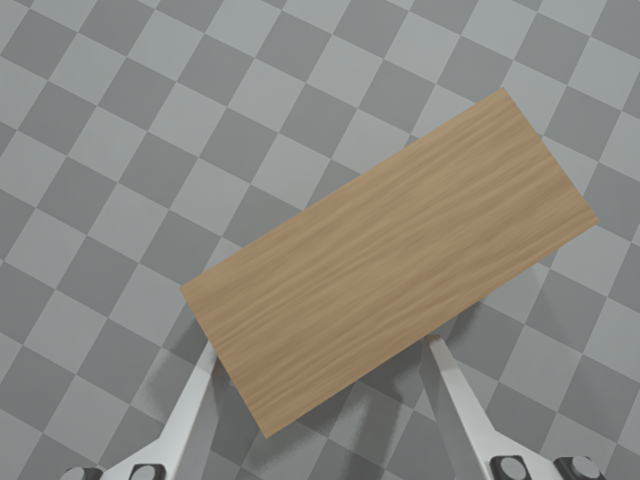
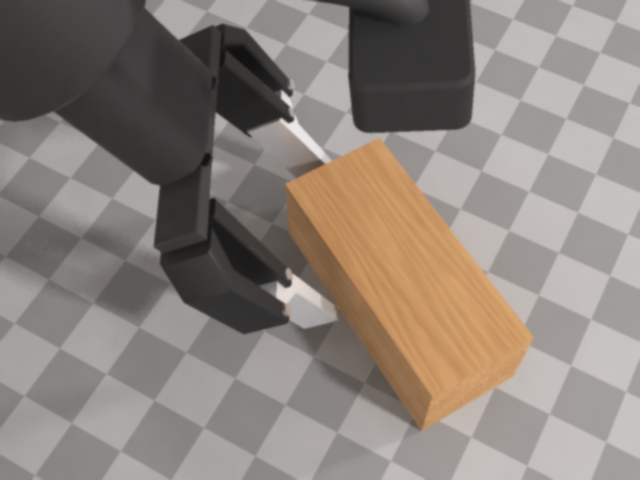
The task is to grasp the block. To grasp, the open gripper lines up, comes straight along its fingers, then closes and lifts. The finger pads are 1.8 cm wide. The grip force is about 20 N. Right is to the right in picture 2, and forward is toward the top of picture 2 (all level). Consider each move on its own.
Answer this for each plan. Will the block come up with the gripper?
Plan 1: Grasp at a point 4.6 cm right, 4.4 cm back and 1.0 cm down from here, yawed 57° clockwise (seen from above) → Yes.
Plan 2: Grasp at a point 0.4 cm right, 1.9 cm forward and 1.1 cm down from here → No.
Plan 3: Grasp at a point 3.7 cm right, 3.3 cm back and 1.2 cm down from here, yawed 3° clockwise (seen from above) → No.
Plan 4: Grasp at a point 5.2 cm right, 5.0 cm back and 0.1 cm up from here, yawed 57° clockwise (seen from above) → Yes.
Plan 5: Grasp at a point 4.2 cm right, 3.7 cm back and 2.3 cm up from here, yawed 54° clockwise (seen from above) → Yes.
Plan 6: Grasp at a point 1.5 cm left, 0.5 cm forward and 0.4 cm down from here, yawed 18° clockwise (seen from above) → No.
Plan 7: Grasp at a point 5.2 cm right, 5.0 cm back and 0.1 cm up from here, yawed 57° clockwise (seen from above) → Yes.
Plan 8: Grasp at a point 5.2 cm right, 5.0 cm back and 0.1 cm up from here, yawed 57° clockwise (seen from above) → Yes.
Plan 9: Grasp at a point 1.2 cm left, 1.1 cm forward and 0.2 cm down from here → No.
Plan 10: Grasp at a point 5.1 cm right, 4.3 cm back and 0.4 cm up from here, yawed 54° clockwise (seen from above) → Yes.
